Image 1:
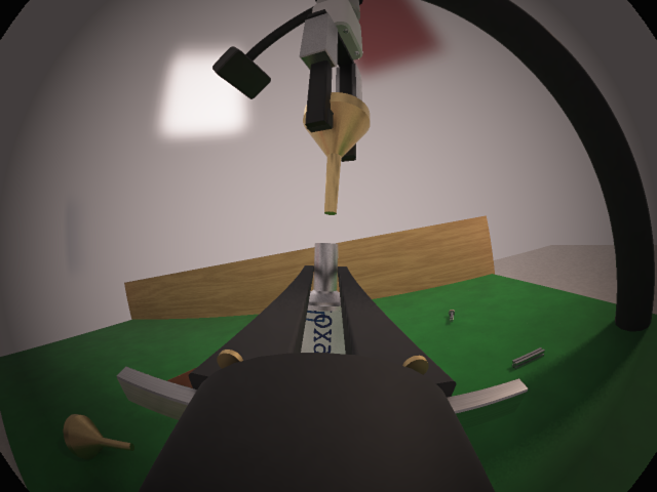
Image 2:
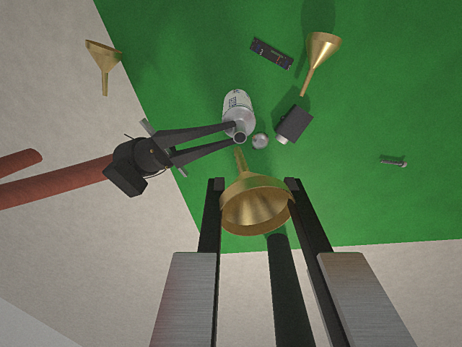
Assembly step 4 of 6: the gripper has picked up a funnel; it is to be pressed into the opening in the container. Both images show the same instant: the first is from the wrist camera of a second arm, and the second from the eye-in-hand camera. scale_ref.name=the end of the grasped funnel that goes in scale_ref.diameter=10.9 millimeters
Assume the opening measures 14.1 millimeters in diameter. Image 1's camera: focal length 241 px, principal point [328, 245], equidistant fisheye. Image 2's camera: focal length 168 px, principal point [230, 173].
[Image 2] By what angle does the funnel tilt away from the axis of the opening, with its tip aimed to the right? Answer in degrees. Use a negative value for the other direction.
-8
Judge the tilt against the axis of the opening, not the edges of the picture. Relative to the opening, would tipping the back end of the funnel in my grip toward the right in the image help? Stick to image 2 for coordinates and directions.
No
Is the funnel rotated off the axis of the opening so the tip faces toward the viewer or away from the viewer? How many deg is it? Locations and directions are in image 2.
0°
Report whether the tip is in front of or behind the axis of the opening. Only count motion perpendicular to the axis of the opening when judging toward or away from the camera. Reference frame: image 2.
Behind
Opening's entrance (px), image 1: [326, 243]
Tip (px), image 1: [330, 213]
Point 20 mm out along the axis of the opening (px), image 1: [327, 216]
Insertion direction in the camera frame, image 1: [-0.03, 1.00, -0.04]
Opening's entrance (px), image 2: [239, 137]
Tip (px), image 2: [237, 149]
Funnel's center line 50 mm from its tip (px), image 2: [246, 178]
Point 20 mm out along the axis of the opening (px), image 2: [240, 146]
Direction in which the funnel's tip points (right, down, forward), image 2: [-0.13, -0.63, 0.77]
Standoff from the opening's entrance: 21 mm
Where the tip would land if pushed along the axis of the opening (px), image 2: [236, 140]
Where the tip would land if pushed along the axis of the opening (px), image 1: [329, 243]
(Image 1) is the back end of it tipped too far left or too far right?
right
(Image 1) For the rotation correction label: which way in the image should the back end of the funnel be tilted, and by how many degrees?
Left, 2°
